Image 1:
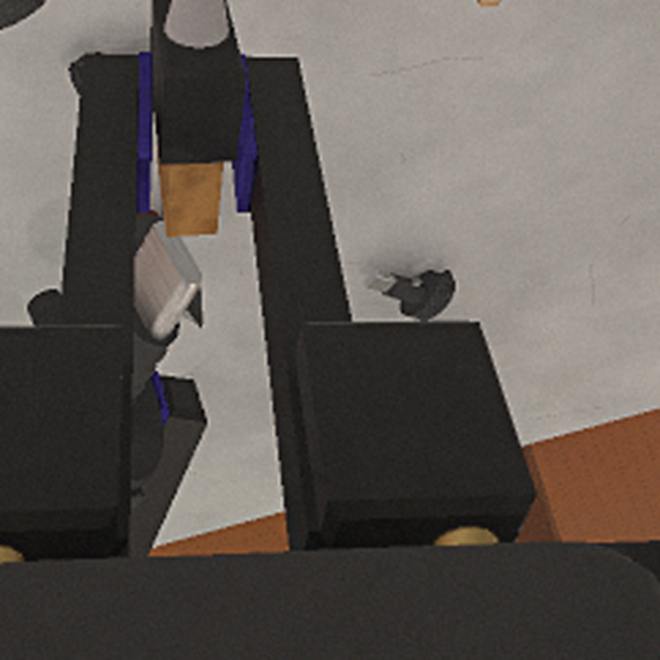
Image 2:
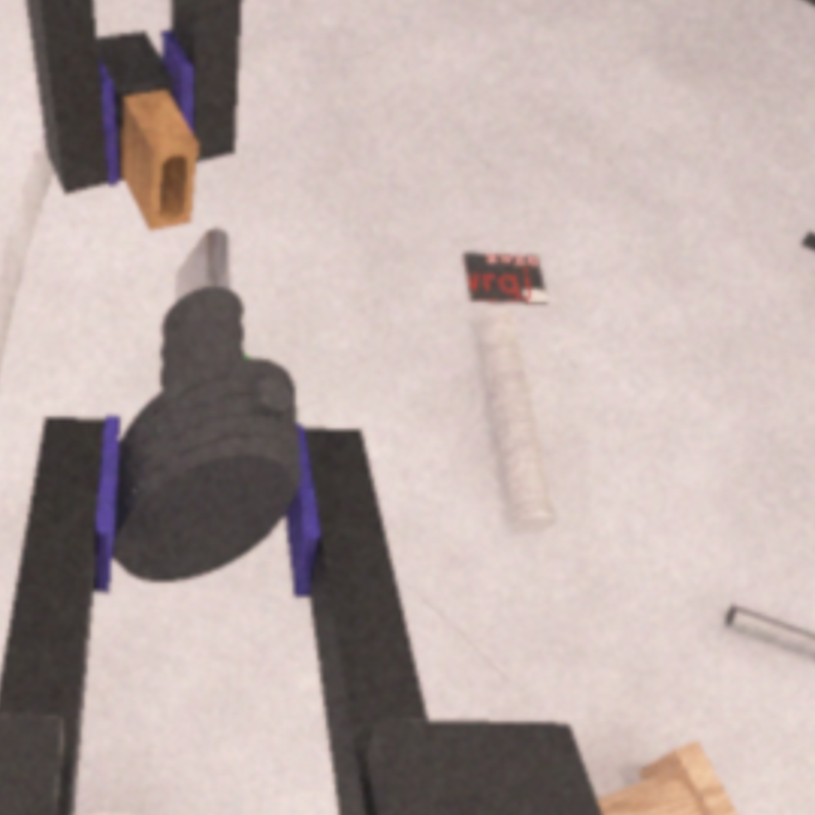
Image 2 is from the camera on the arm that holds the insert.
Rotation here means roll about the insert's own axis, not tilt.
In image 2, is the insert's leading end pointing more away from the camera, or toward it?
Away

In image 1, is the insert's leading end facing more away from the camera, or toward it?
Toward

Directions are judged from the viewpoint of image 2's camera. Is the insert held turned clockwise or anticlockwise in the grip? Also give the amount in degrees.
23 deg clockwise

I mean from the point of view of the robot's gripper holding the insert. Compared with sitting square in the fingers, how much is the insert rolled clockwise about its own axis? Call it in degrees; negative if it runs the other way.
23
